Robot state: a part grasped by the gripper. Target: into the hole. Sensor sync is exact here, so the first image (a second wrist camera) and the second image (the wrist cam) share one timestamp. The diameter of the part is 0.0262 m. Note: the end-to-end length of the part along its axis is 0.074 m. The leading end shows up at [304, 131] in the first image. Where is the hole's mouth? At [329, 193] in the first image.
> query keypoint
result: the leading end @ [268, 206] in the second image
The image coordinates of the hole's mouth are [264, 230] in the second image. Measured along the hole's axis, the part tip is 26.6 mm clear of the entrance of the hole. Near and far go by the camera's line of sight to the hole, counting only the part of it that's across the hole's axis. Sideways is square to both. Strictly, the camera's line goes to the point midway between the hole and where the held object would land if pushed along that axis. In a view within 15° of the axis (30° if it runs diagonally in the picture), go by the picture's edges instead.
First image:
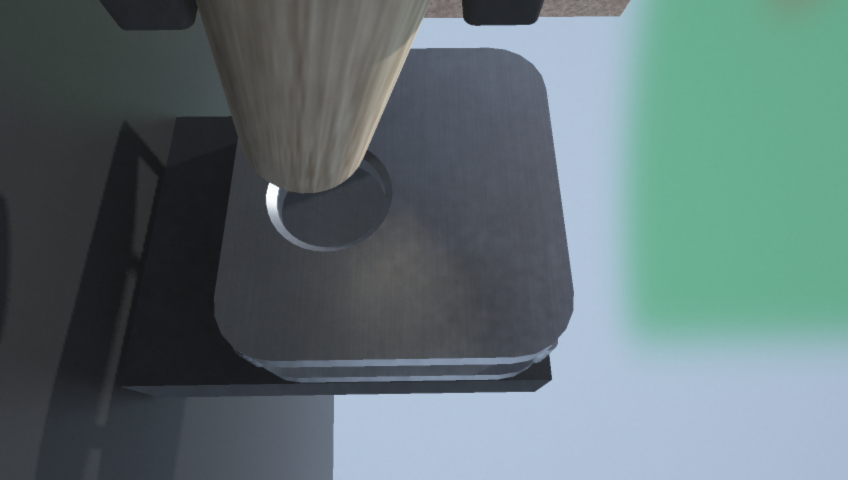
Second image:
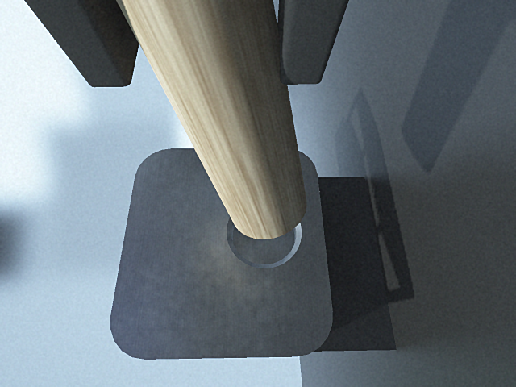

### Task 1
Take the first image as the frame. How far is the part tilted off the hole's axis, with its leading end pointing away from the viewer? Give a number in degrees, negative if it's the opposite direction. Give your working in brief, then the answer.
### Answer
Leading end at [304, 131]
30 mm back along its center line: [308, 65]
If it were straight, that would be at [265, 18]
The difference has a component of 47.3 px toward the viewer
At about 4.93 px/mm, that's 47.3 / 4.93 = 9.6 mm
Its tail end leans asin(9.6 / 30) = 19° that way, so its leading end points away from the viewer
=> 19

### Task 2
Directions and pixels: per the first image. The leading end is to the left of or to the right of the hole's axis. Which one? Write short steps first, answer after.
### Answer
Leading end at [304, 131], hole at [329, 193]
Gap along the axis ≈ 26.6 mm
Pushed straight in, it lands at [326, 193]
Its miss has a component of 3.2 px to the left
Scale that way ≈ 3.98 px/mm
Offset = 3.2 / 3.98 = 0.8 mm
=> Left

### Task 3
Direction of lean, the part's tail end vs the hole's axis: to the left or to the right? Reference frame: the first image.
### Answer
Right
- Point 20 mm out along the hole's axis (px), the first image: [315, 149]
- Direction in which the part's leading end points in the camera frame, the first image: [-0.24, 0.14, 0.96]
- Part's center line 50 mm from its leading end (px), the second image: [219, 63]
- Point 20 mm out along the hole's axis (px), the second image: [265, 213]
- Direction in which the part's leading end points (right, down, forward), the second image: [0.23, 0.61, 0.76]
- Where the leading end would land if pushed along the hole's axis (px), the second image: [266, 230]
